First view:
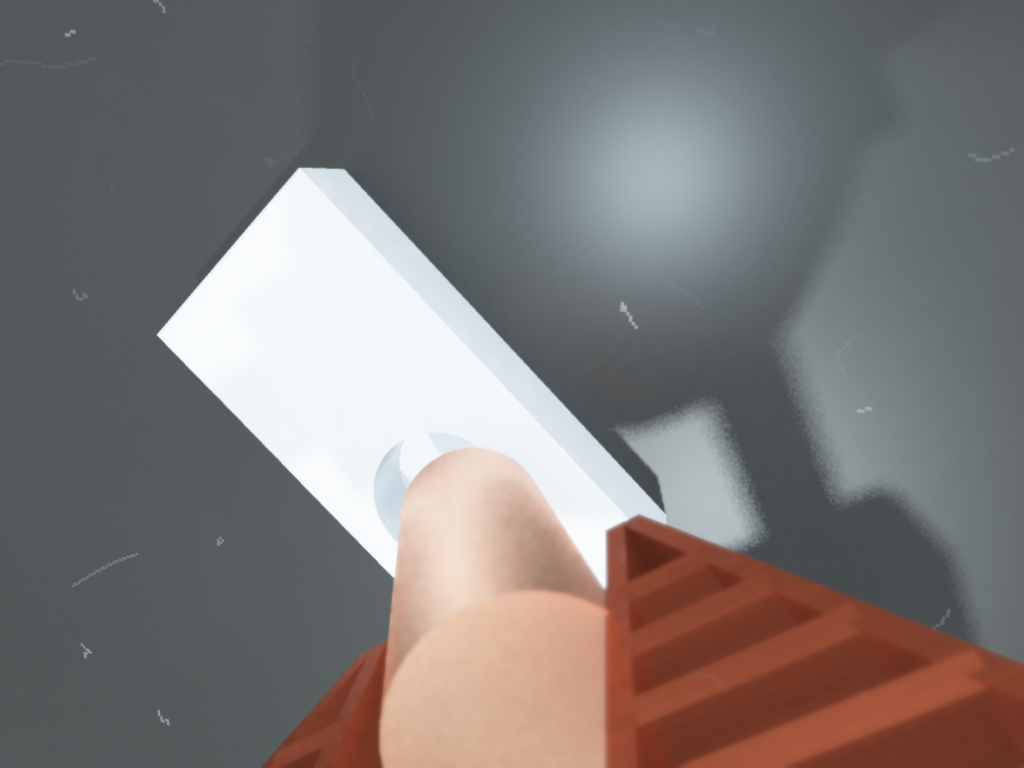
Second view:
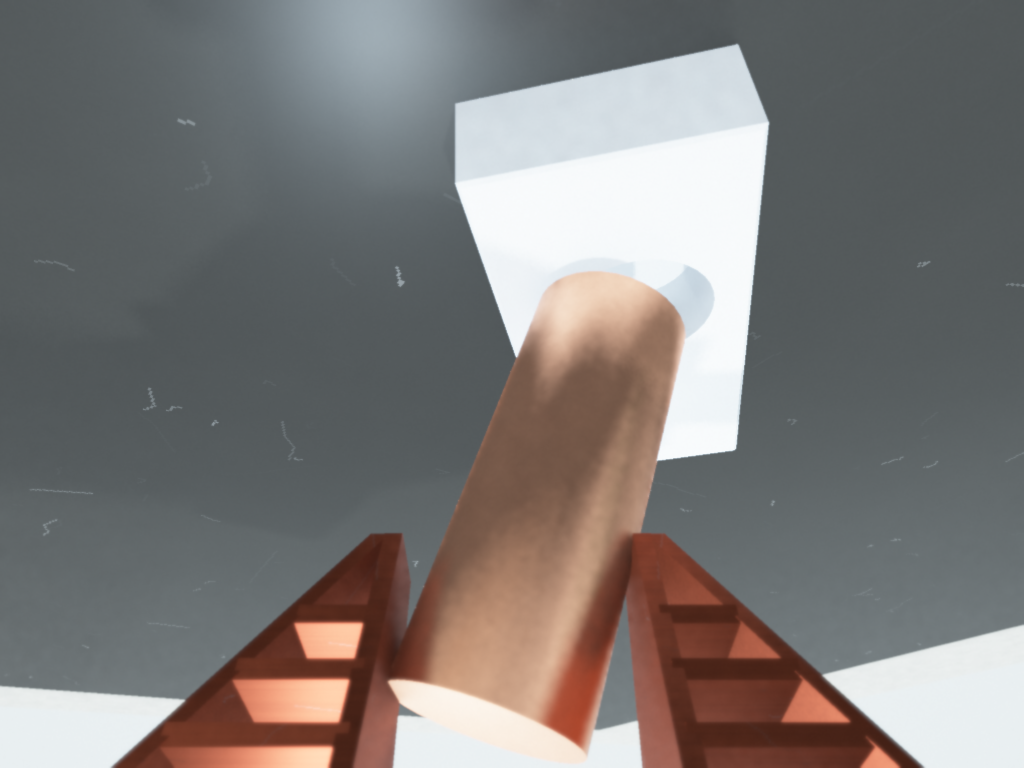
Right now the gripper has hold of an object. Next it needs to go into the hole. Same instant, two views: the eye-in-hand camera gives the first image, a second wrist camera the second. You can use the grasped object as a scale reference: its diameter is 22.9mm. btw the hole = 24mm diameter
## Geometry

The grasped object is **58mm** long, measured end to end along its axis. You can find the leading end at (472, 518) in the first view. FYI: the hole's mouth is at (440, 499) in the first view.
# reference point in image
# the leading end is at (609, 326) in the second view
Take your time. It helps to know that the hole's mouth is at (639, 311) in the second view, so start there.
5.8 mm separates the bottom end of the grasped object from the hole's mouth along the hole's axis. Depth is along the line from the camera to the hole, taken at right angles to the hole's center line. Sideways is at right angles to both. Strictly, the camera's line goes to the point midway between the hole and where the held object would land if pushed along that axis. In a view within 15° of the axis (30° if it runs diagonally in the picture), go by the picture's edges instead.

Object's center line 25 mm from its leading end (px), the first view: (487, 576)
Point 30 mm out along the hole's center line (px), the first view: (374, 596)
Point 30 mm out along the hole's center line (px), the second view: (670, 479)
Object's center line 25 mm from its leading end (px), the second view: (565, 464)
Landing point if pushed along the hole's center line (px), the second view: (605, 297)
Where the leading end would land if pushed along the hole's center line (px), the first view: (481, 502)
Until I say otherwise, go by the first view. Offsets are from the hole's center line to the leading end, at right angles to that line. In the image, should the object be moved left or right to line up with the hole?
Left
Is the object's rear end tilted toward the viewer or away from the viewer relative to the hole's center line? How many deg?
Toward, 18°
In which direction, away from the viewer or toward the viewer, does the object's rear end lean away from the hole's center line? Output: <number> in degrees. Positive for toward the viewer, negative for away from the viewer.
18
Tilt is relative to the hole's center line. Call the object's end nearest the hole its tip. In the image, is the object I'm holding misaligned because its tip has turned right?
No
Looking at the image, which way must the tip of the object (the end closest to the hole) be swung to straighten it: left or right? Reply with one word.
right
